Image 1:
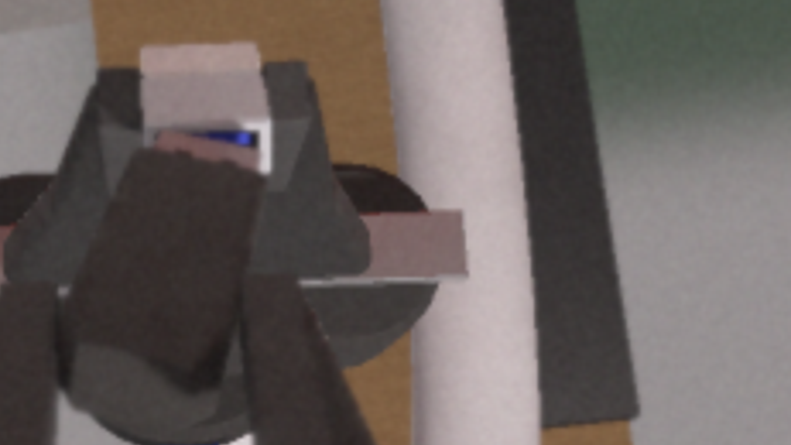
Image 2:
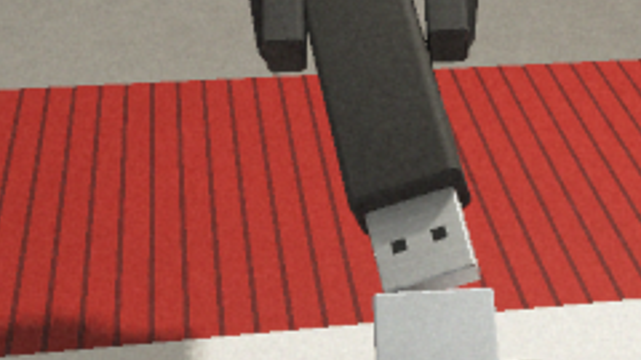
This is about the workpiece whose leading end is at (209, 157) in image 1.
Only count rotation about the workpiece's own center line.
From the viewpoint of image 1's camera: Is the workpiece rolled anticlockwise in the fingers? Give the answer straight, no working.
no

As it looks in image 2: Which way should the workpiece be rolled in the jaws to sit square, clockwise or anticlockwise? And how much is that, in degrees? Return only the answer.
11 degrees clockwise

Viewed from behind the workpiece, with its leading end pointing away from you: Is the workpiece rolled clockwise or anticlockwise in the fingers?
clockwise
